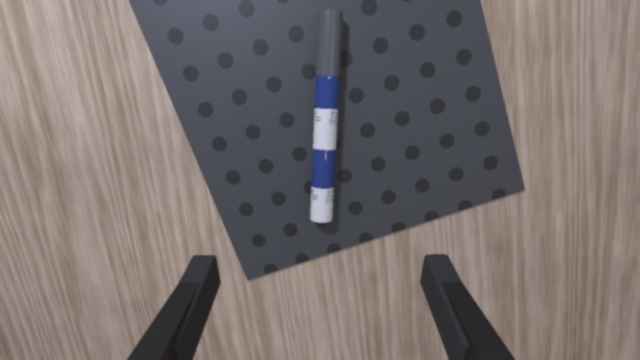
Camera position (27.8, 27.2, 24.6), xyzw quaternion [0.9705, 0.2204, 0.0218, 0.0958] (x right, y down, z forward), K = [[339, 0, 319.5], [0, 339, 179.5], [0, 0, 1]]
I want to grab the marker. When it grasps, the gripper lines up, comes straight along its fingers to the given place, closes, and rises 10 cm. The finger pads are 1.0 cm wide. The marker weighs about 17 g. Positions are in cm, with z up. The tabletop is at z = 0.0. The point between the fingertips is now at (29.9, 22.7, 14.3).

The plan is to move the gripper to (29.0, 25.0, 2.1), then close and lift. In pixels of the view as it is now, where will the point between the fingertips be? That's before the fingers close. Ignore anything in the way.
(322, 150)

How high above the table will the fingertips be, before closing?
2.1 cm

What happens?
The fingers miss it, and close on air.

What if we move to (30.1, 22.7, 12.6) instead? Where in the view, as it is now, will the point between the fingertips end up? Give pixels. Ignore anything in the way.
(324, 250)

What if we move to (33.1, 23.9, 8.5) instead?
(387, 221)

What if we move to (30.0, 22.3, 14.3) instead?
(318, 279)

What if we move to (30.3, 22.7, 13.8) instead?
(330, 267)
